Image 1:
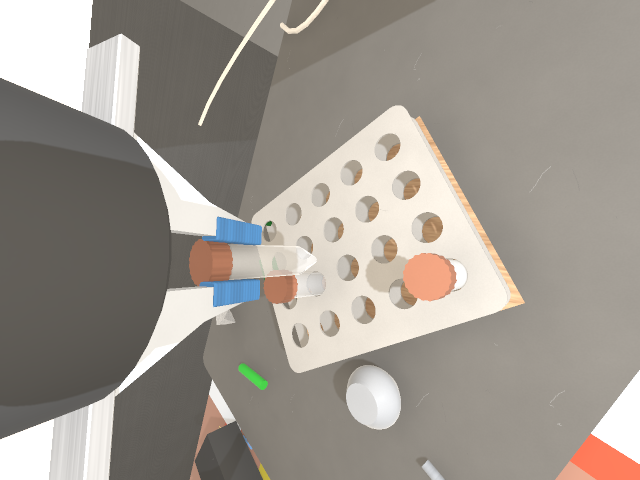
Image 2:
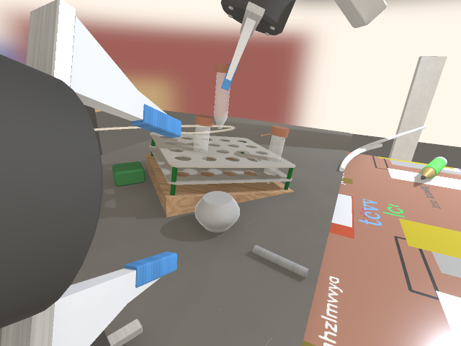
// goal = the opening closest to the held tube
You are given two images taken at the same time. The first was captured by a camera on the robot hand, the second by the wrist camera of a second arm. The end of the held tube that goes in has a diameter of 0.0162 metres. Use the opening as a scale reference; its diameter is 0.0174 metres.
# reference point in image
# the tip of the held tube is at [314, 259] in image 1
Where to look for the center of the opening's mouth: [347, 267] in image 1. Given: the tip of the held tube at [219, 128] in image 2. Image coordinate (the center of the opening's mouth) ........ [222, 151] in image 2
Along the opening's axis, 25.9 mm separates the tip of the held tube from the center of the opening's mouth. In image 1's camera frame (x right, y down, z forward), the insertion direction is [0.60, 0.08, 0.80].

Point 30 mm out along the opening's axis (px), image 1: [319, 267]
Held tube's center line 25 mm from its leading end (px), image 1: [283, 260]
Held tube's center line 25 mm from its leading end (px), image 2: [221, 107]
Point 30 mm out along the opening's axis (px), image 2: [226, 126]
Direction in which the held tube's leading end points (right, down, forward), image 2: [-0.10, 0.92, 0.38]
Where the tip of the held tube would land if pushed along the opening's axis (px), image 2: [216, 149]
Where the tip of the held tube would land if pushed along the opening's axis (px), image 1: [338, 260]
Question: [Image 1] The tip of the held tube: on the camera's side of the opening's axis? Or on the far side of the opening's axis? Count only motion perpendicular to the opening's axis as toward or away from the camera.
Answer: Far side
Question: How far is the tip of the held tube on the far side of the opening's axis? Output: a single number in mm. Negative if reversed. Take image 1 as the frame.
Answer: 7.3
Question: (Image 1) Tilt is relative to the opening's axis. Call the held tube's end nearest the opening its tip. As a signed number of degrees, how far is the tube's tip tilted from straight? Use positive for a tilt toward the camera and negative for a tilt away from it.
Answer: +4°
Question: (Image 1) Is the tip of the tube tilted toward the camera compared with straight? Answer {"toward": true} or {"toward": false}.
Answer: {"toward": true}
